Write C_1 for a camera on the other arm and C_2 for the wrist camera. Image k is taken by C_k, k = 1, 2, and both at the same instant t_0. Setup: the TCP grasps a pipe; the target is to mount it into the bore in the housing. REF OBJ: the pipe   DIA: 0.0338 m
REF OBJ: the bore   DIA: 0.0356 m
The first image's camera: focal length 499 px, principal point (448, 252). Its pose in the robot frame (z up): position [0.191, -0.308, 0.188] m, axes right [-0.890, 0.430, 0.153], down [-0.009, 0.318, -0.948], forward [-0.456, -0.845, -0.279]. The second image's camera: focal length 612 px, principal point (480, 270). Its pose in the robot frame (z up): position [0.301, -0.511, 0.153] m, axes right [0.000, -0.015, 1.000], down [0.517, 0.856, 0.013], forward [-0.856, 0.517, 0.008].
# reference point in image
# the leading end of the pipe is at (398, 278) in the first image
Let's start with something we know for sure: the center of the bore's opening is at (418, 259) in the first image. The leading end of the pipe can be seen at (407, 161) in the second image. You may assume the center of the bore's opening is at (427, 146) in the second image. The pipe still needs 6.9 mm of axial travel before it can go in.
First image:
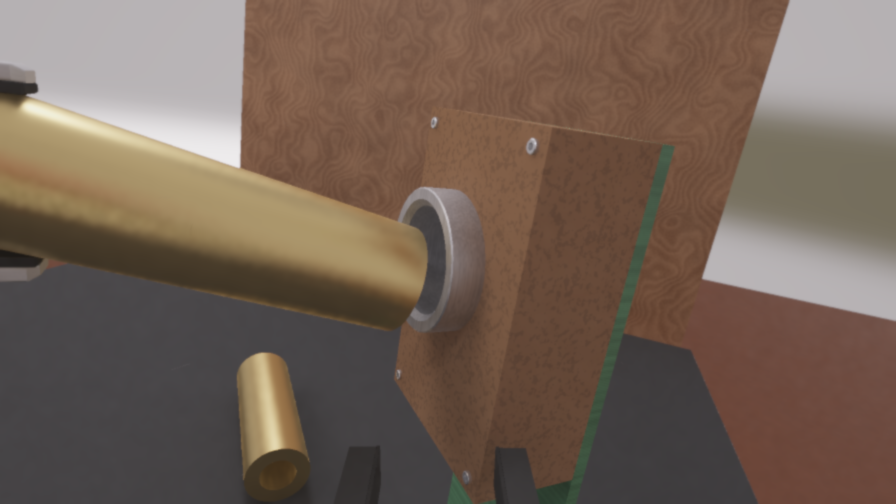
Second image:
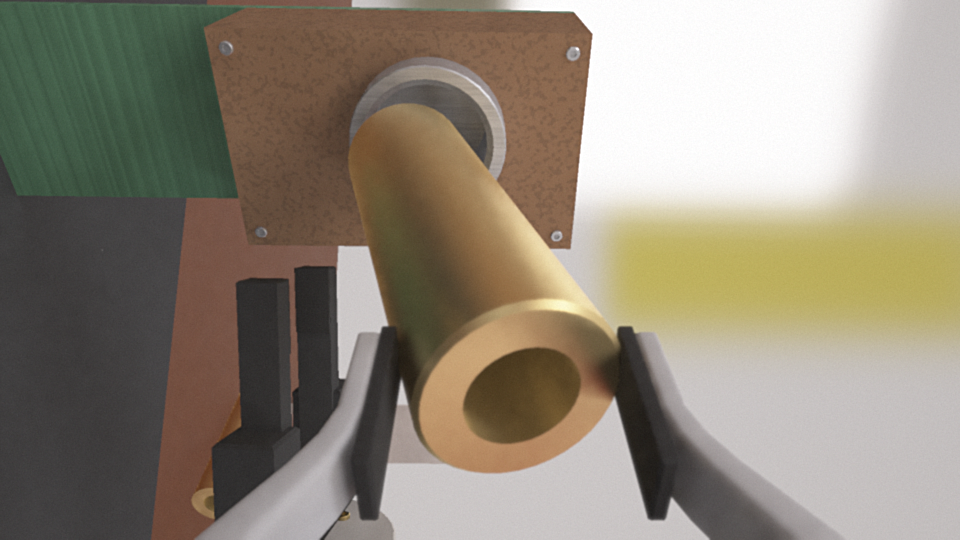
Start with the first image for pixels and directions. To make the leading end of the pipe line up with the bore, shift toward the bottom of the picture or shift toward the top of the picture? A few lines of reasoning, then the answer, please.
Tip at (398, 278), bore at (418, 259)
Gap along the axis ≈ 6.9 mm
Pushed straight in, it lands at (418, 277)
Its miss has a component of 17.9 px toward the bottom of the picture
Scale that way ≈ 3.08 px/mm
Offset = 17.9 / 3.08 = 5.8 mm
So: Up

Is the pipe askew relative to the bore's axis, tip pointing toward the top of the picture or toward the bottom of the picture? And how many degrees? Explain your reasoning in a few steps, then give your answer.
Tip at (398, 278)
50 mm back along its center line: (236, 233)
If it were straight, that would be at (227, 280)
The difference has a component of 47.1 px toward the top of the picture
At about 3.7 px/mm, that's 47.1 / 3.7 = 12.7 mm
Its tail end leans asin(12.7 / 50) = 15° that way, so its tip points toward the bottom of the picture
So: Down, 15°

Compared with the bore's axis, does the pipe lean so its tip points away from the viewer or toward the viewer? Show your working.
If it were straight, the pipe would be seen about 69° from end-on
It's seen about 64° from end-on
Its tail end leans 69 - 64 = 5° toward the viewer, so its tip points away from the viewer
So: Away

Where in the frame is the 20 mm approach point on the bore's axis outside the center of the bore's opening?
(358, 259)

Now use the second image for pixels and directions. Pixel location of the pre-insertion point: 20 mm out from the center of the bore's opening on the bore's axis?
(422, 171)

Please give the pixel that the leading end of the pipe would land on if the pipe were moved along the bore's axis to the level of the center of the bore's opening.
(409, 153)

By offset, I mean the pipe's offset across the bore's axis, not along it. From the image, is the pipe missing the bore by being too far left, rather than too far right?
Yes
